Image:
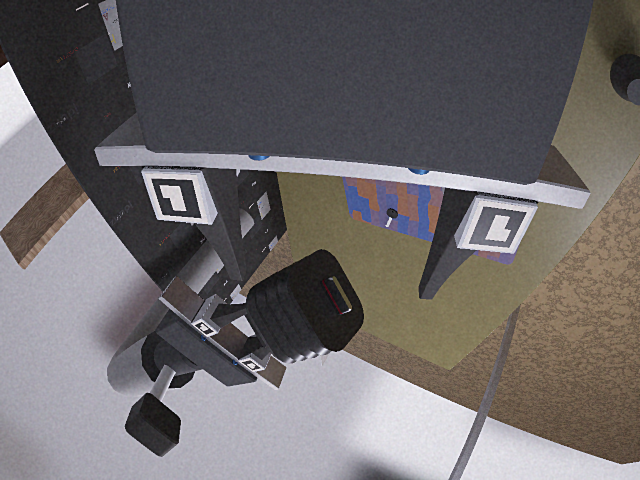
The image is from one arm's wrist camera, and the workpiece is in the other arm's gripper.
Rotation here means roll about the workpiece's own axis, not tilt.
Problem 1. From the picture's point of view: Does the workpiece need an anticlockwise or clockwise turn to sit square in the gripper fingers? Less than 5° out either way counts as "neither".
Anticlockwise
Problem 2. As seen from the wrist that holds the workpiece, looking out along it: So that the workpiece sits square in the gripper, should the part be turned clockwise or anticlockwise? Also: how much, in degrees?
24° clockwise
